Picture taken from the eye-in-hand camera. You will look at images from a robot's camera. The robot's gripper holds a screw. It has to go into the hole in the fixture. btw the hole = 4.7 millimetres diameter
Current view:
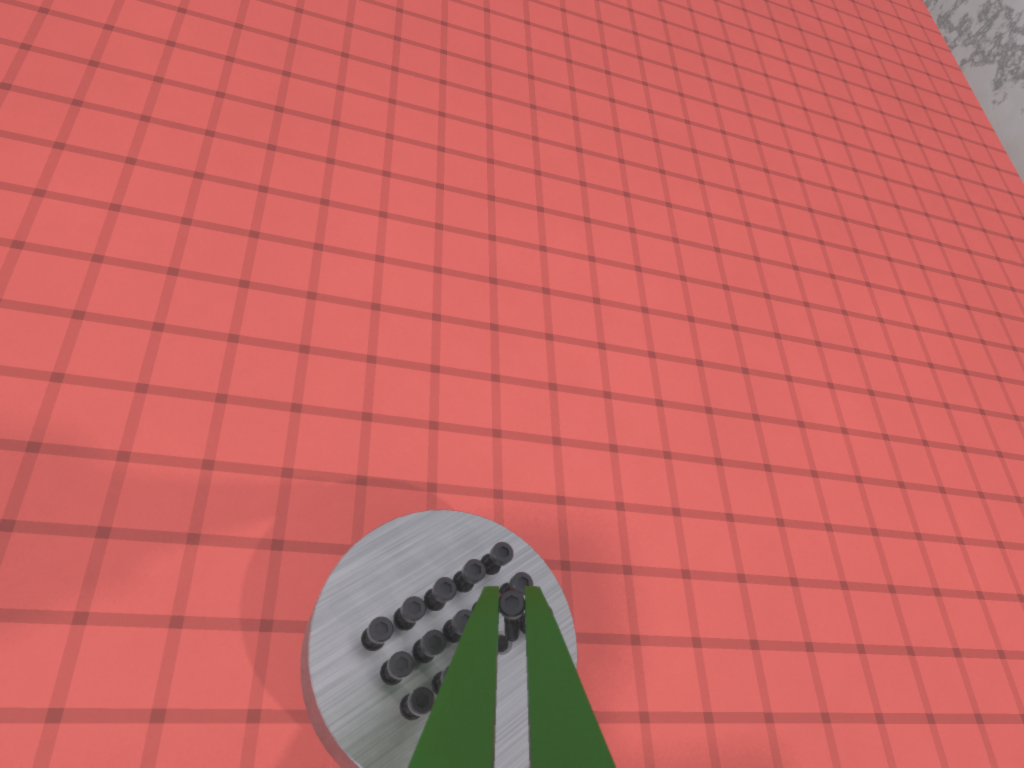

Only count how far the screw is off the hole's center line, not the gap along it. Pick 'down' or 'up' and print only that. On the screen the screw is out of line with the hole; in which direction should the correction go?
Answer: down

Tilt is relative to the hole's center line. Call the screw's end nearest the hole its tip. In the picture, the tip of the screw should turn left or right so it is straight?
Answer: left

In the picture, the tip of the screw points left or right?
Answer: right

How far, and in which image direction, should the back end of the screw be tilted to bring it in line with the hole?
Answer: 19° to the right
